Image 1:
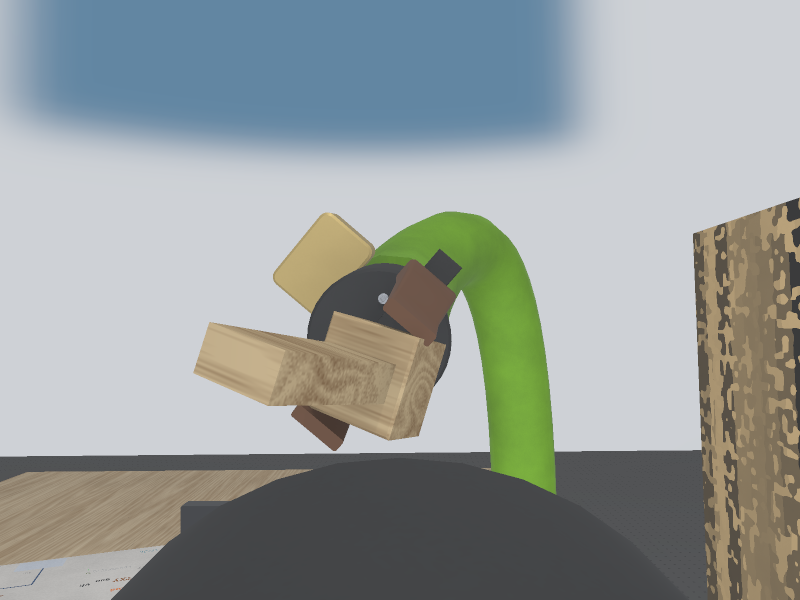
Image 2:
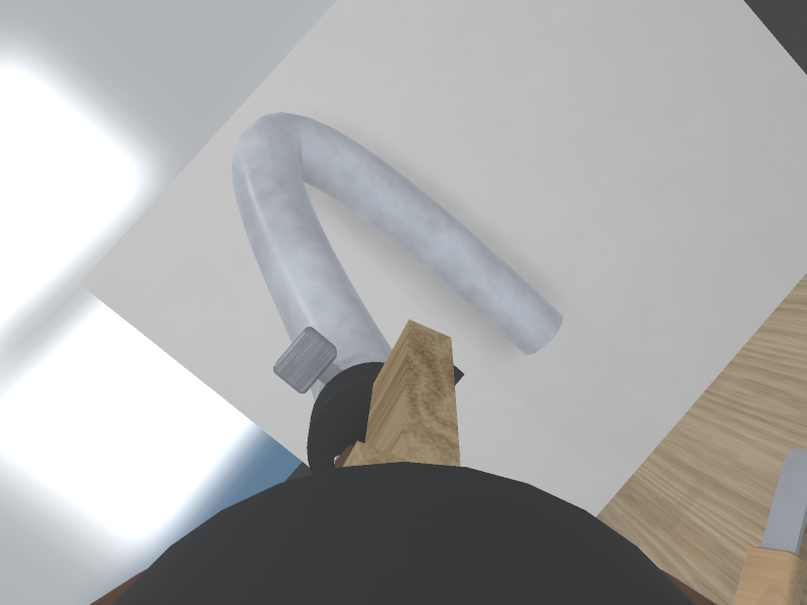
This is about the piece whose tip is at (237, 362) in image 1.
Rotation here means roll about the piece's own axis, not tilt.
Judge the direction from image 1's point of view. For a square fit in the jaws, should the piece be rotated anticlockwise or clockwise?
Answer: clockwise
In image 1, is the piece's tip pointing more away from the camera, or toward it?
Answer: toward
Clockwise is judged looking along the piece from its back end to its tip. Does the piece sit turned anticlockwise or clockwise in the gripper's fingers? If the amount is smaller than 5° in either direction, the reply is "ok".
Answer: clockwise
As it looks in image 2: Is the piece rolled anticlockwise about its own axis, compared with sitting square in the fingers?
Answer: no
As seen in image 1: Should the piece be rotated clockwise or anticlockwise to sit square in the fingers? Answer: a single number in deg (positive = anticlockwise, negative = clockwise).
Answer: -25
